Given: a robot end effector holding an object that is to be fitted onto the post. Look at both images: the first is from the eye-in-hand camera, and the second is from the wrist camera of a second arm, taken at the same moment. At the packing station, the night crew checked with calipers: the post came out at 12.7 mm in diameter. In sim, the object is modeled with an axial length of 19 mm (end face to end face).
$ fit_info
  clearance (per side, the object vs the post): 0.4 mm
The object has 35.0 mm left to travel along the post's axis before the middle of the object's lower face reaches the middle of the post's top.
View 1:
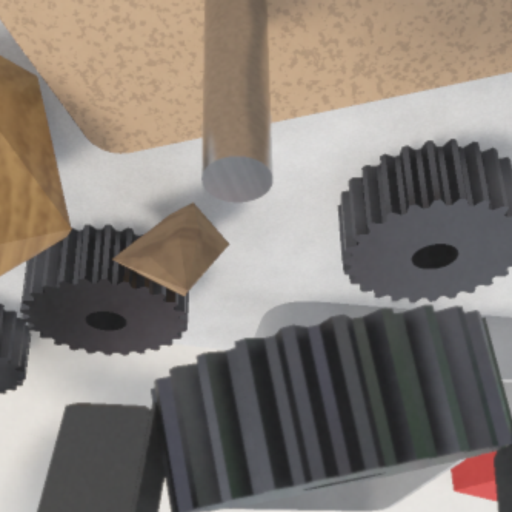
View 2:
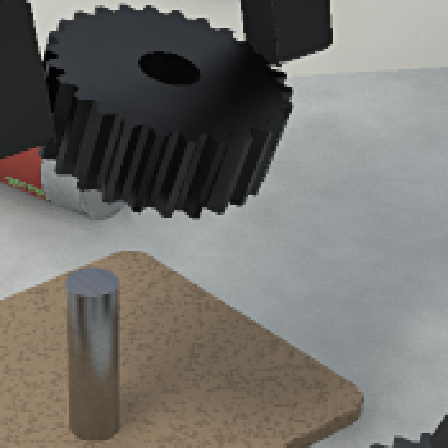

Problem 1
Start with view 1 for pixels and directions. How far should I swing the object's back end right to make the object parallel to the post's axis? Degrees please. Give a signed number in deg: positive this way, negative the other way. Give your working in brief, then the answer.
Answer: Leading end at (317, 362)
10 mm back along its center line: (330, 423)
If it were straight, that would be at (321, 421)
The difference has a component of 10.5 px right
At about 6.36 px/mm, that's 10.5 / 6.36 = 1.7 mm
Its back end leans asin(1.7 / 10) = 10° that way, so its leading end points left
So: -10
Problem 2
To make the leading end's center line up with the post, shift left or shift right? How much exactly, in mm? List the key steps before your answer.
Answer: Leading end at (317, 362), post at (237, 180)
Gap along the axis ≈ 35.0 mm
Pushed straight on, it lands at (307, 186)
Its miss has a component of 69.6 px right
Scale that way ≈ 5.56 px/mm
Offset = 69.6 / 5.56 = 12.5 mm
So: 12.5 mm left
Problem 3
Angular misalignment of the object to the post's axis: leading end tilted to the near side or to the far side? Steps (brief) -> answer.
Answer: If it were straight, the object would be seen about 66° from end-on
It's seen about 79° from end-on
Its back end leans 79 - 66 = 13° to the far side, so its leading end points to the near side
So: Near side
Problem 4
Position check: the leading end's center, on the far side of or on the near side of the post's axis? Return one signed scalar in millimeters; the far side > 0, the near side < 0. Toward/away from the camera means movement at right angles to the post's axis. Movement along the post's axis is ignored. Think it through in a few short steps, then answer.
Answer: View 1: leading end at (317, 362), post at (237, 180)
View 2: leading end at (146, 142), post at (92, 281)
Let g be the gap along the axis, d the offset away from view 1's camera, and s the offset to the right in view 1
s ≈ 12.5 mm
In view 1 it looks 28.2 mm out along the axis: 0.78 g + 0.63 d - 0.04 s = 28.2
In view 2 it looks 30.9 mm out along the axis: 0.84 g - 0.5 d + 0.21 s = 30.9
Solving: g = 35.0 mm, d = 2.2 mm
So: 2.2
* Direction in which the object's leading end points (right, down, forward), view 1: [-0.20, -0.96, 0.20]
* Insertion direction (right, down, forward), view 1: [-0.03, -0.91, 0.41]
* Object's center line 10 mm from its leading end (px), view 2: (158, 105)
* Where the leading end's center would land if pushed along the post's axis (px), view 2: (145, 274)
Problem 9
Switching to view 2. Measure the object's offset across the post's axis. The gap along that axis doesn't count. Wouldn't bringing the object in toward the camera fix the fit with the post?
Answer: Yes
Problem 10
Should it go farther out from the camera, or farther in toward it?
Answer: Farther in toward the camera, 3.1 mm.
